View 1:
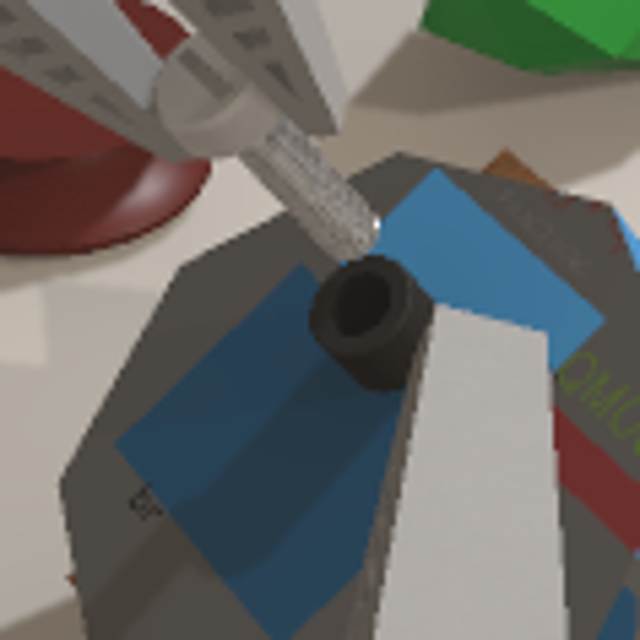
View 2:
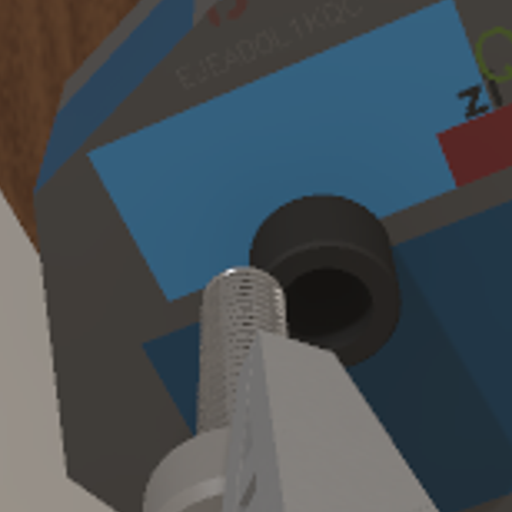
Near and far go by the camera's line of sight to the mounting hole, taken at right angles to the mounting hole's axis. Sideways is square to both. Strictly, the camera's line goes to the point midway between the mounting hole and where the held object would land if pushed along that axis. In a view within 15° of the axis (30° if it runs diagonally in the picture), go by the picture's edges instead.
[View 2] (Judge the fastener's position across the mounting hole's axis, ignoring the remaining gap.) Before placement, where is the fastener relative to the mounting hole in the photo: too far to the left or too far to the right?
It's too far to the left.
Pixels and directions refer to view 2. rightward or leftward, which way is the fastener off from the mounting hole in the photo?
leftward
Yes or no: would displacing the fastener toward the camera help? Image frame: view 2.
No
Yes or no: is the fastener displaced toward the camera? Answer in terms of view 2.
Yes
